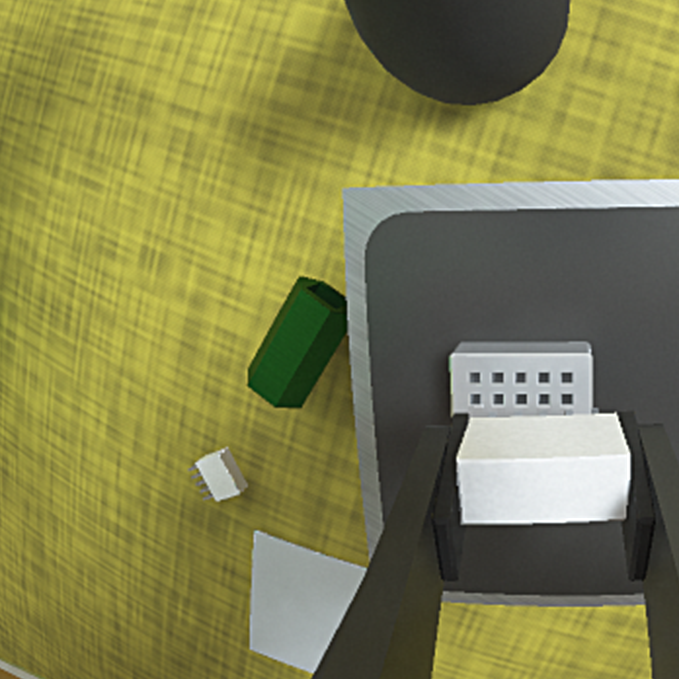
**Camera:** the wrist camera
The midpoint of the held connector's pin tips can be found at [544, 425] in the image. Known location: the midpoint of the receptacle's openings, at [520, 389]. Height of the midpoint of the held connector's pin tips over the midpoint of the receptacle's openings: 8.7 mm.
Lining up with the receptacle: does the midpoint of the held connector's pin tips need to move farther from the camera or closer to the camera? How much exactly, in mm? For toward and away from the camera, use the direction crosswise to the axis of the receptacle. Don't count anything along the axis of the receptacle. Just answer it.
1.9 mm closer

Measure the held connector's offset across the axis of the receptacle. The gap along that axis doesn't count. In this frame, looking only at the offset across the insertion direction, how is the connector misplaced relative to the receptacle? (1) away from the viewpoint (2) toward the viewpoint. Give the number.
1

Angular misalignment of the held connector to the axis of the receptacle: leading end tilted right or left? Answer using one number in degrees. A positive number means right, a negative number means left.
-2.2

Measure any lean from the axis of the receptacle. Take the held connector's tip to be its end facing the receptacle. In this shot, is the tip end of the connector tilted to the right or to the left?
It's tilted to the left.

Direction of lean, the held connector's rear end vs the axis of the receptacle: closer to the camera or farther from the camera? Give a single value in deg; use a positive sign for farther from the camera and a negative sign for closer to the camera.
-0.5

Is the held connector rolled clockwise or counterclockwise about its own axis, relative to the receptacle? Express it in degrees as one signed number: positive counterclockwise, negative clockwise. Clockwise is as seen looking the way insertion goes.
1.1
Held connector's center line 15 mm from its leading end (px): [544, 469]
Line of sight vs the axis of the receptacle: 17.7°
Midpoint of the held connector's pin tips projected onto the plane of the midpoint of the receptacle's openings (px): [546, 405]
